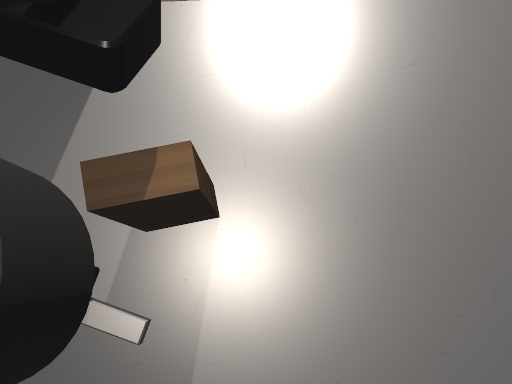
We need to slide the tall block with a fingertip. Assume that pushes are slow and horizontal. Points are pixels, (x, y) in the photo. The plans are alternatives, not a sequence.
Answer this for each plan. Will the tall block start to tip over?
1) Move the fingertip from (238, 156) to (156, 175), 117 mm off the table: Yes
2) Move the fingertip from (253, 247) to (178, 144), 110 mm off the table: Yes
